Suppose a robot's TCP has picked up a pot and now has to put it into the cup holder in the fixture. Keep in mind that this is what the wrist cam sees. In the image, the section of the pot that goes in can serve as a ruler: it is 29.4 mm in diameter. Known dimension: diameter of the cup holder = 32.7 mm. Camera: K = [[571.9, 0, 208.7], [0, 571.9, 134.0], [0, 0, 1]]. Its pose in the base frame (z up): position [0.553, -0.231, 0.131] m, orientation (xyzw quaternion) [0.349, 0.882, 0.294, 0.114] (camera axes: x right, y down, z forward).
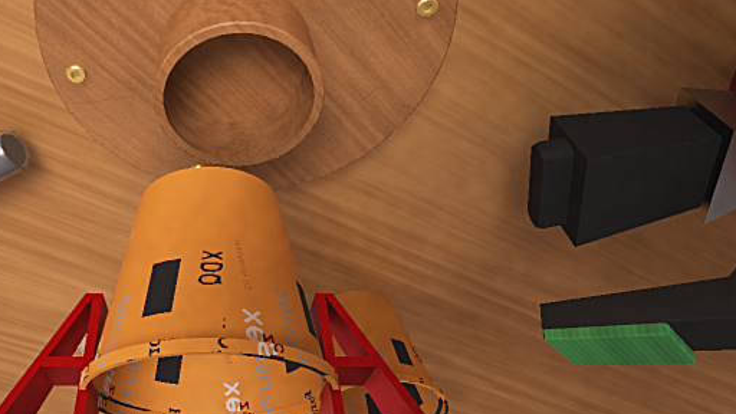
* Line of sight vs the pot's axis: 57 deg
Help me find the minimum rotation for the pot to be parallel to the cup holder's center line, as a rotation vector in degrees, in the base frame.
[9, -9, 0]
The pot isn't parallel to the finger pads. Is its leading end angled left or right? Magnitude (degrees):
0 deg
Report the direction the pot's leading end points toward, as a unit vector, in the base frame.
[-0.16, -0.16, -0.97]
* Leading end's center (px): (209, 207)
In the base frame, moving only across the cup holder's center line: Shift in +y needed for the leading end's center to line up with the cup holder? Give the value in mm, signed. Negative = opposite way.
-8.1
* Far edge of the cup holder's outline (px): (239, 159)
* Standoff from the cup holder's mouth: 15.2 mm
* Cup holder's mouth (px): (238, 101)
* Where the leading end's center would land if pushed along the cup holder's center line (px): (208, 162)
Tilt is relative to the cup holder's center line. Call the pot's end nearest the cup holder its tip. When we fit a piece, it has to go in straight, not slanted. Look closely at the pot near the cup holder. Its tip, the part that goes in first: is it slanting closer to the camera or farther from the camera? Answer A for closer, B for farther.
A
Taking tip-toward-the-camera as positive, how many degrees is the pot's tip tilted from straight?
13 degrees
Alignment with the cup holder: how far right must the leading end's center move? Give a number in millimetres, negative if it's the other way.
+7.3
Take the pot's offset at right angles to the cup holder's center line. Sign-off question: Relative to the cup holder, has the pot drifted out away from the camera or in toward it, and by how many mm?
Out away from the camera, 16.8 mm
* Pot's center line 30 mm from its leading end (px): (209, 349)
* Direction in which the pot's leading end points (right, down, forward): [0.00, -0.77, 0.64]
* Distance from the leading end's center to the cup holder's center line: 18.3 mm
